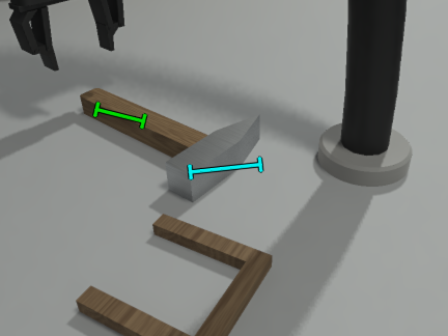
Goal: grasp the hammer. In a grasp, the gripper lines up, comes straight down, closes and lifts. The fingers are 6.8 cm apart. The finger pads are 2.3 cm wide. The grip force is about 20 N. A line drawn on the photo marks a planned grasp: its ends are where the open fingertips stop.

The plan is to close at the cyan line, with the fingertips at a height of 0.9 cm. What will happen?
A finger hits the hammer on the way in.
